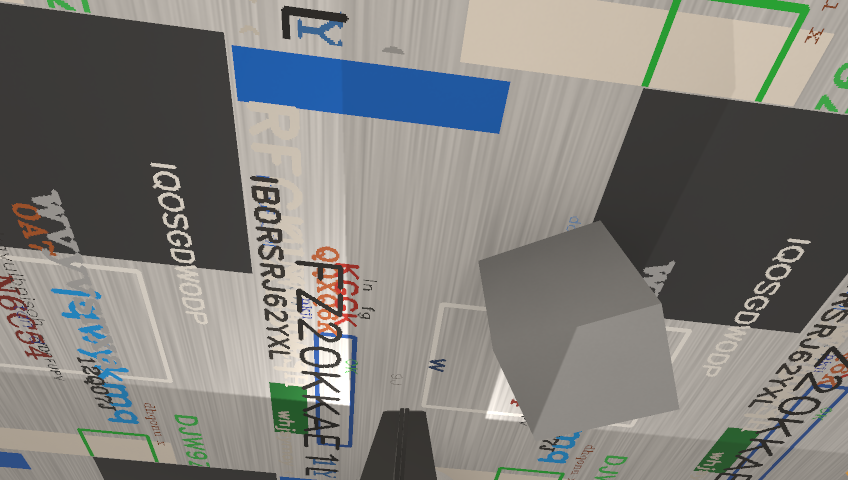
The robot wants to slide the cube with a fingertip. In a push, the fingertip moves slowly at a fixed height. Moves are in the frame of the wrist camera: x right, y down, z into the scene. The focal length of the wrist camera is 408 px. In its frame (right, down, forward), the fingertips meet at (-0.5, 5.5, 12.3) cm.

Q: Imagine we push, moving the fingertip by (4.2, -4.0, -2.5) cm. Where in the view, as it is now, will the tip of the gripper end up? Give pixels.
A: (575, 301)

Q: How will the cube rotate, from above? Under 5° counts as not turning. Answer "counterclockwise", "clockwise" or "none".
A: clockwise

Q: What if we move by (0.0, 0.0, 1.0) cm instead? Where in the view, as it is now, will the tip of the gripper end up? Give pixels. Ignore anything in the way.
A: (407, 408)

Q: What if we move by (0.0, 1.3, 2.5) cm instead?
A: (407, 425)
